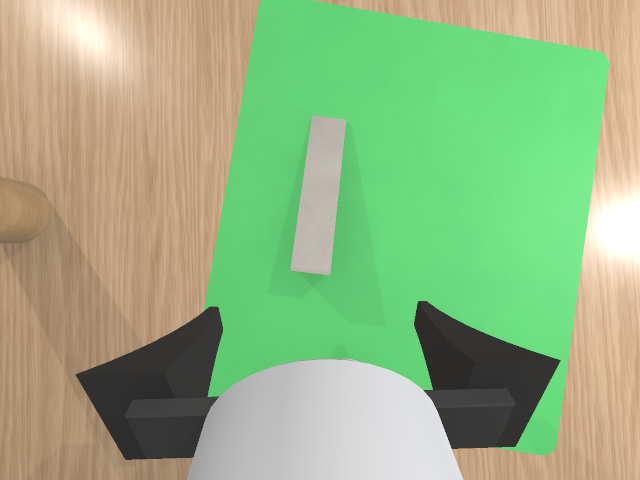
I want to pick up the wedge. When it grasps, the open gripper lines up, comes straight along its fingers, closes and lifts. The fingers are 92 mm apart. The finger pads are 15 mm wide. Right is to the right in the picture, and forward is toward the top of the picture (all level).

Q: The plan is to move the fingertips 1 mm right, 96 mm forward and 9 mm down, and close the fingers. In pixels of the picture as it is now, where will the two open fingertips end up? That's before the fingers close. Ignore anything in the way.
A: (229, 124) and (409, 121)

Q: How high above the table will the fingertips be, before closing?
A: 46 mm

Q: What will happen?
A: The fingers miss it, and close on air.

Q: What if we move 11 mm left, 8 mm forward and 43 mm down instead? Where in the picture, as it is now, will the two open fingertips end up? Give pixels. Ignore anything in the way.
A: (225, 289) and (375, 285)

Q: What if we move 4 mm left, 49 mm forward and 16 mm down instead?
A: (224, 217) and (397, 213)
